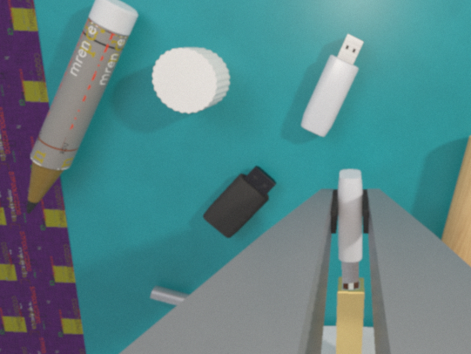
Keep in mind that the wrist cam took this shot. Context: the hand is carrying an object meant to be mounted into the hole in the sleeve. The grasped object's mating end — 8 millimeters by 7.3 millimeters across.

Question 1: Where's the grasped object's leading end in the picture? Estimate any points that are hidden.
(350, 278)
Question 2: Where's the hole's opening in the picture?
(351, 284)
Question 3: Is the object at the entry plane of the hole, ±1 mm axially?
no
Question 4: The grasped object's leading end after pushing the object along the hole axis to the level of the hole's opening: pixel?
(349, 293)
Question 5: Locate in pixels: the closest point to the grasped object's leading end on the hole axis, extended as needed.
(351, 270)
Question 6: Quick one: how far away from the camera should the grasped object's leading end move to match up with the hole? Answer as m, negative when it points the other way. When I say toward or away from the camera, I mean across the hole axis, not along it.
0.0071
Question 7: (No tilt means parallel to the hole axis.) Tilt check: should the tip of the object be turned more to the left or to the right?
left
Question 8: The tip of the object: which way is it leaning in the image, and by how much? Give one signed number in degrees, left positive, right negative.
-2°
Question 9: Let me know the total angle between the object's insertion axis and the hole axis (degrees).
2°
